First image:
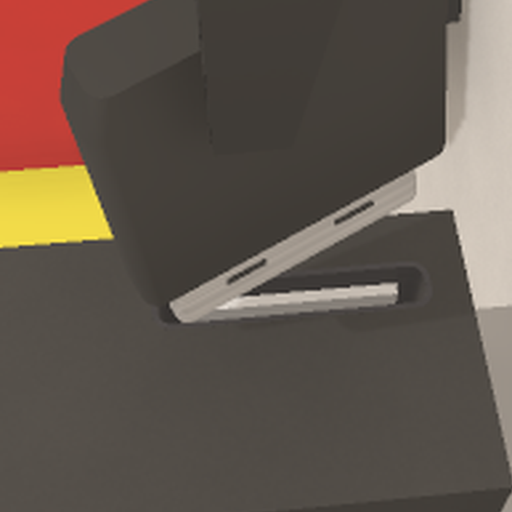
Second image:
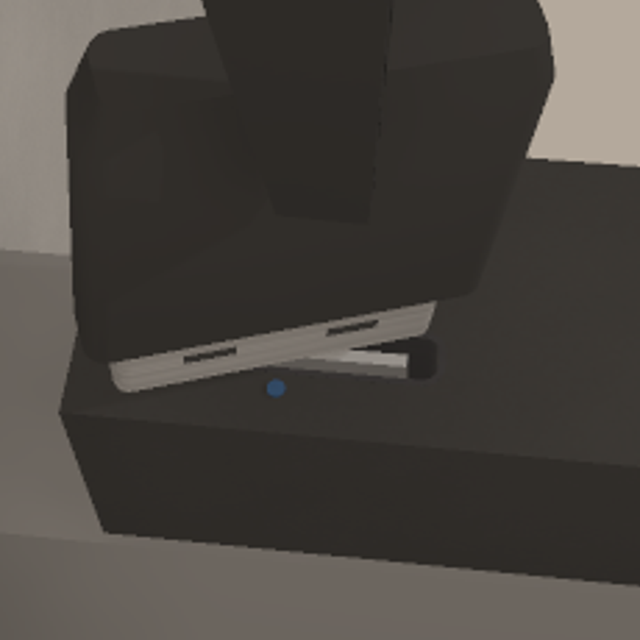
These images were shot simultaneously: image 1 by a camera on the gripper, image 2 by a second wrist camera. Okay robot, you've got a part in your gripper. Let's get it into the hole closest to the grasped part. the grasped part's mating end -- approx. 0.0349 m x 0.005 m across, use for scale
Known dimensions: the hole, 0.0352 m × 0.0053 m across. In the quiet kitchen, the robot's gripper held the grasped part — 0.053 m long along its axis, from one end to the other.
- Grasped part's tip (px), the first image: (294, 246)
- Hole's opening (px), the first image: (292, 294)
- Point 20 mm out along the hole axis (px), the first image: (302, 216)
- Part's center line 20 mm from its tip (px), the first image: (280, 164)
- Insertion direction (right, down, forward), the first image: [-0.03, 0.53, 0.85]
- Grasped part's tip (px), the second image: (271, 343)
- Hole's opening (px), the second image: (282, 346)
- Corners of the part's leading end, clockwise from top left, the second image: (106, 354), (418, 295), (431, 334), (116, 395)
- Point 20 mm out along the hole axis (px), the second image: (271, 251)
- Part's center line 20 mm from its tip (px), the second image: (288, 247)
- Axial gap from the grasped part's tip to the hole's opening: 7 mm
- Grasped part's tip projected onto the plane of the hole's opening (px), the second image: (275, 372)
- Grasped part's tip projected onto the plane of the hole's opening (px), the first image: (290, 271)

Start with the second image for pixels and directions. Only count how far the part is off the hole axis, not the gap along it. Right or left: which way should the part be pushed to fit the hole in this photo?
It should be pushed to the right.

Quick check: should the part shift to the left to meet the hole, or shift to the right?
It should shift to the right.

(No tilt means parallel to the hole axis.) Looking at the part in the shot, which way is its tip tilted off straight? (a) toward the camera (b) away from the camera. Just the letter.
b

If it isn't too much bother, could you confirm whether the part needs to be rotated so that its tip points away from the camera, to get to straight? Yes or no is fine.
No

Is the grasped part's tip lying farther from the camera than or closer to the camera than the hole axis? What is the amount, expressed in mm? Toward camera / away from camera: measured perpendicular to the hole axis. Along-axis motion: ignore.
Closer, 3 mm

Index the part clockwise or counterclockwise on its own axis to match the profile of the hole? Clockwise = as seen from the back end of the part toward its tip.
Clockwise

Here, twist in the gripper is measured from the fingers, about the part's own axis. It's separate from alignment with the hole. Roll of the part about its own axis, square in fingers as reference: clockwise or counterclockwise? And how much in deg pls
Counterclockwise, 22 degrees

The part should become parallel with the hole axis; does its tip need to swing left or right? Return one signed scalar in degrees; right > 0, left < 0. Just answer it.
8

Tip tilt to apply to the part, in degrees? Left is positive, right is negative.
-8°
